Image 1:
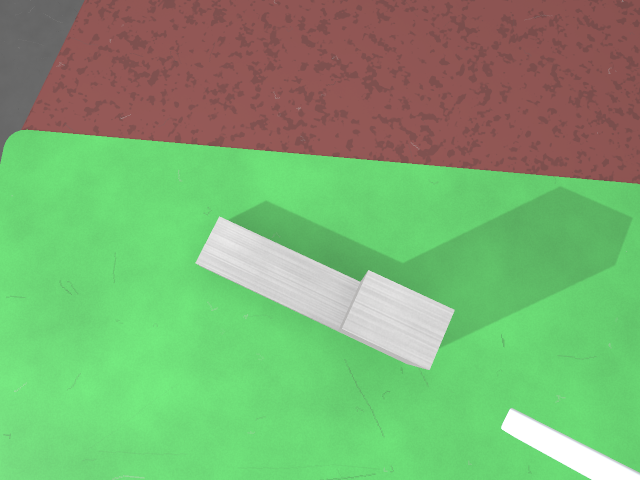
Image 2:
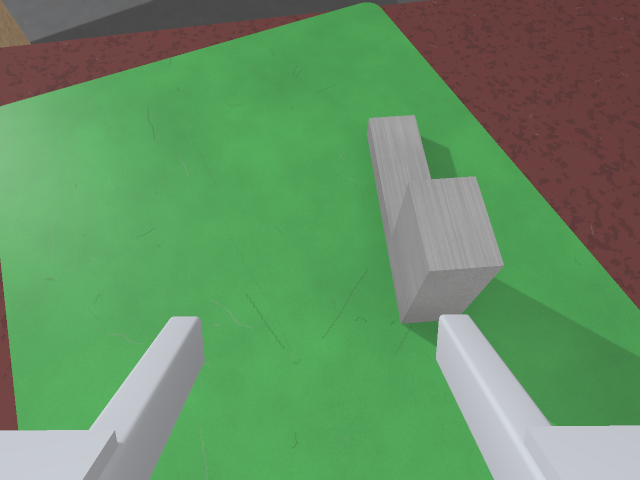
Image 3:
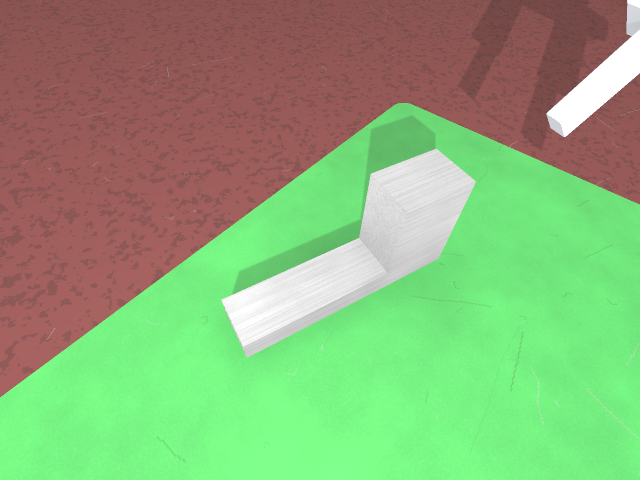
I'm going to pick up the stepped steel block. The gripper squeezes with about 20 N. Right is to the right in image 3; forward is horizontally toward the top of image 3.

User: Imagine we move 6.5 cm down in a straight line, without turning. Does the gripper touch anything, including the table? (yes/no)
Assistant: no
